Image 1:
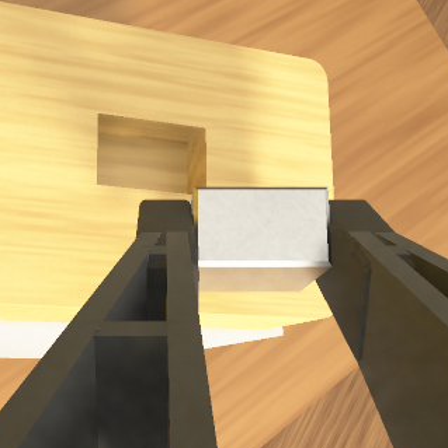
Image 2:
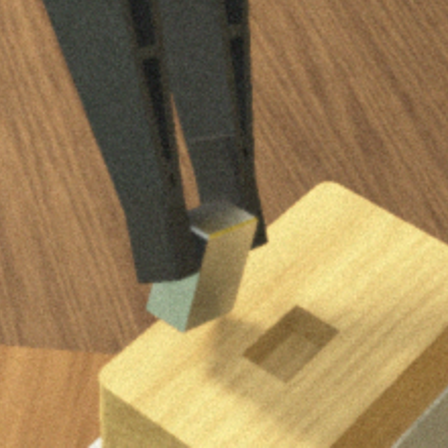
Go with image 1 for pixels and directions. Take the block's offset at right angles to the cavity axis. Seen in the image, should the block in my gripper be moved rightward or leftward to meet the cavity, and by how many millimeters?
Leftward, 14.2 mm
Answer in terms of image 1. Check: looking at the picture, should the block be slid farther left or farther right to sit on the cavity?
Farther left
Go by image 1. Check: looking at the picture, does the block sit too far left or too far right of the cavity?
Too far right
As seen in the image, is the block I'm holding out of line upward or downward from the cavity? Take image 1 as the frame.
downward
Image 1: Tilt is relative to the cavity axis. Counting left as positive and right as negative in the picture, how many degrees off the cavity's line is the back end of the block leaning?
21°
